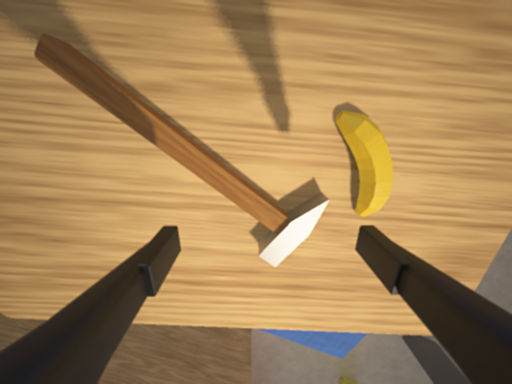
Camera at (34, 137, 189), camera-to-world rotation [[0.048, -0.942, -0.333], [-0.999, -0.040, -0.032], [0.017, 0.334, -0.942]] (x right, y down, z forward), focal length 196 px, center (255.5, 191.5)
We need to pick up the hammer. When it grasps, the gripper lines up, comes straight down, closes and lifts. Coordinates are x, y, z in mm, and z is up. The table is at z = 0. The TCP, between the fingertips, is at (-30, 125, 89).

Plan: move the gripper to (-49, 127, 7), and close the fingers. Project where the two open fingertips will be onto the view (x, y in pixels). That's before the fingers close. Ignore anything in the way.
(207, 209) and (310, 209)

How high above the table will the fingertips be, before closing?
7 mm

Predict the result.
A finger hits the hammer on the way in.
